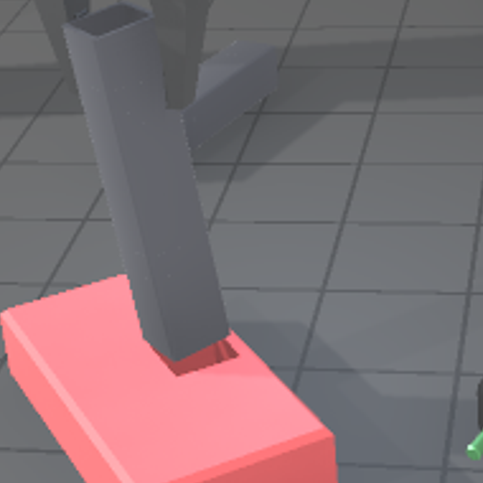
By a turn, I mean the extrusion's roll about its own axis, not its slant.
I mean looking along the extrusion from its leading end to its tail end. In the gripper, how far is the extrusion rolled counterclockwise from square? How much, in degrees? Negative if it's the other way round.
28.9
